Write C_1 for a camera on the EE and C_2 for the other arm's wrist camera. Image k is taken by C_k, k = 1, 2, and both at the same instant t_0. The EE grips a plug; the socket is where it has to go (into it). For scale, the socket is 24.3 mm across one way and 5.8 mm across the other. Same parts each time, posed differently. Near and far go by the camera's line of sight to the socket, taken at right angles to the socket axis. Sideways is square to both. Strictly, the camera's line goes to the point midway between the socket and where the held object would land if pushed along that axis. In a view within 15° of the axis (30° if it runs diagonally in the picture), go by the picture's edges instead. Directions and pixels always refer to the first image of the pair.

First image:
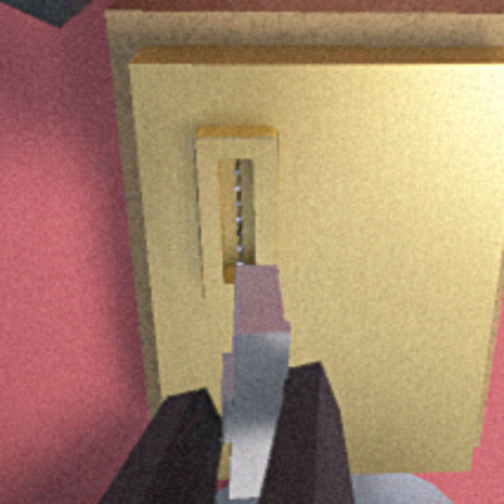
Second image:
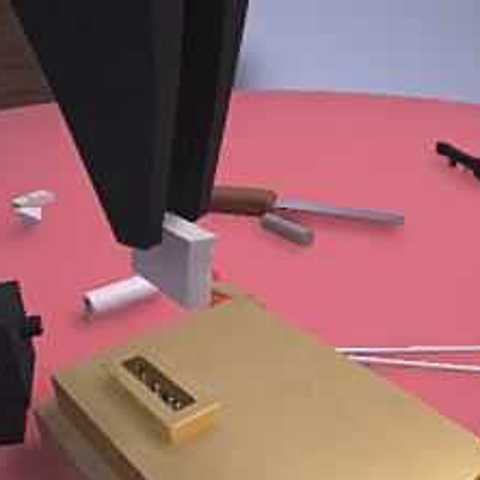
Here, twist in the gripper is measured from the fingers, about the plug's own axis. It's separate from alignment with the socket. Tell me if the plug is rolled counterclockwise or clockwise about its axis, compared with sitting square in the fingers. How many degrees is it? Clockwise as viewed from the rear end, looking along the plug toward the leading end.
clockwise, 22°

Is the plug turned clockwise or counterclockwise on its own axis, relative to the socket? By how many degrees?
clockwise, 4°

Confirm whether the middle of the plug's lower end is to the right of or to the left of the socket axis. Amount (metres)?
right, 0.004 m
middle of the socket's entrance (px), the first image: (237, 224)
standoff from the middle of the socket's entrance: 0.025 m

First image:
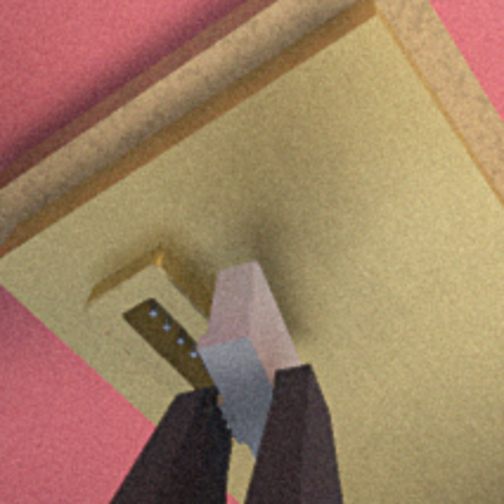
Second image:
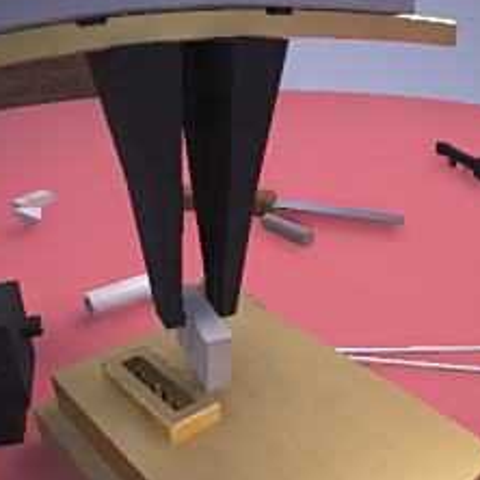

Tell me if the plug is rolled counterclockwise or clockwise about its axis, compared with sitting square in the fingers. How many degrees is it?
0°

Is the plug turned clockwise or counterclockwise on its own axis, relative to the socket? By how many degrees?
clockwise, 17°

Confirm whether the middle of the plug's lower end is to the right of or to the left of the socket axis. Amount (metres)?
right, 0.010 m
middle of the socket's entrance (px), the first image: (192, 362)
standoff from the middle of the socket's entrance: 0.001 m

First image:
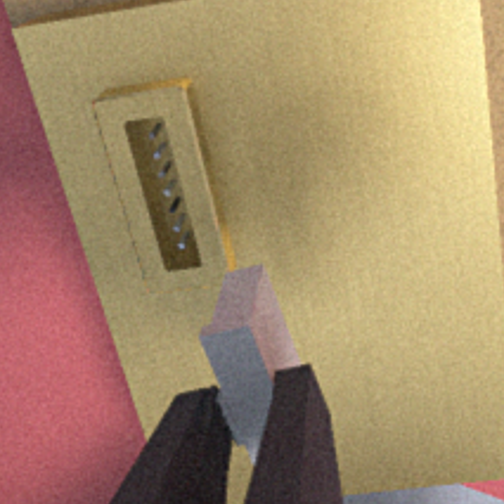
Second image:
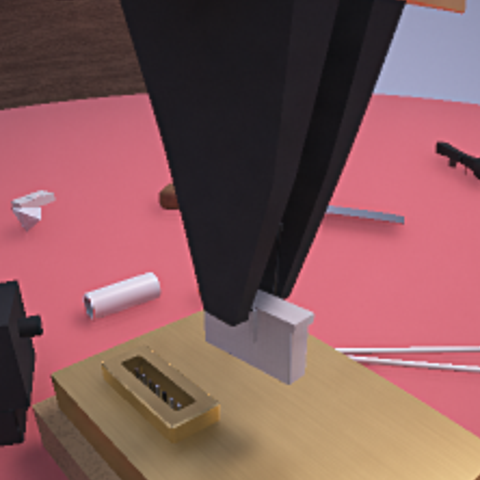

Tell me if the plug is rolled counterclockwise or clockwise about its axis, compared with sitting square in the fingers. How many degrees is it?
0°

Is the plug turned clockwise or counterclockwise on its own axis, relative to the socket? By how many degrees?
counterclockwise, 7°

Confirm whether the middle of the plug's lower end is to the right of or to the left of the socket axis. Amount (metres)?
right, 0.021 m
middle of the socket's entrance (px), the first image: (164, 197)
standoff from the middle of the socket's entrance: 0.011 m

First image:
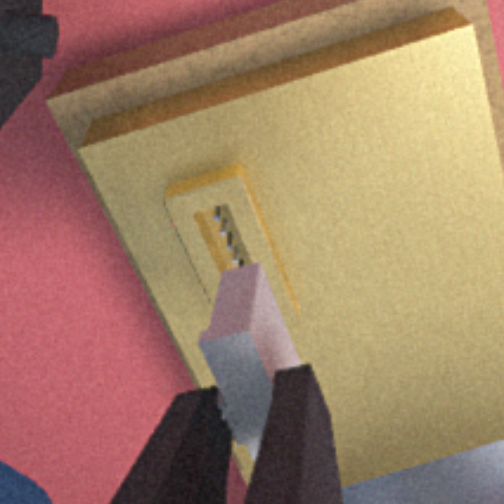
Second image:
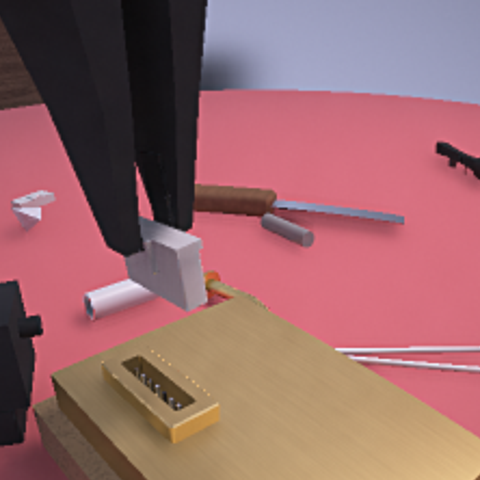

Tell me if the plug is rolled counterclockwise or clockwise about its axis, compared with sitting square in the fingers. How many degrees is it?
0°

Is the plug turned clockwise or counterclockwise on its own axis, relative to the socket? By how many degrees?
0°

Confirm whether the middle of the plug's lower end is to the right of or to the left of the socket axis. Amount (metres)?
right, 0.005 m
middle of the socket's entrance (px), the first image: (235, 267)
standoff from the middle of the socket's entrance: 0.021 m

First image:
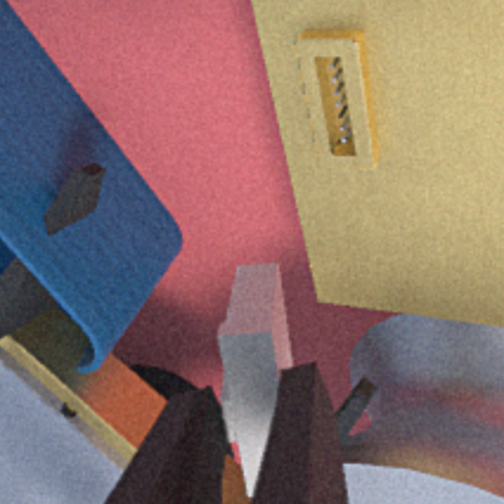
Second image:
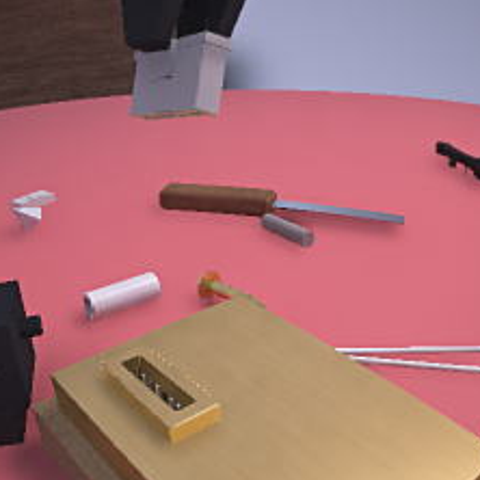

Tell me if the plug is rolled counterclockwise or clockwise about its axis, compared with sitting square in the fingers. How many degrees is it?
clockwise, 12°

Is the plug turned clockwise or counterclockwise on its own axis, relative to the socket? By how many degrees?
clockwise, 2°

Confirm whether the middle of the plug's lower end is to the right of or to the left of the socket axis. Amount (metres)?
right, 0.008 m
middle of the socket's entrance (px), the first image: (335, 108)
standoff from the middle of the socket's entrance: 0.059 m
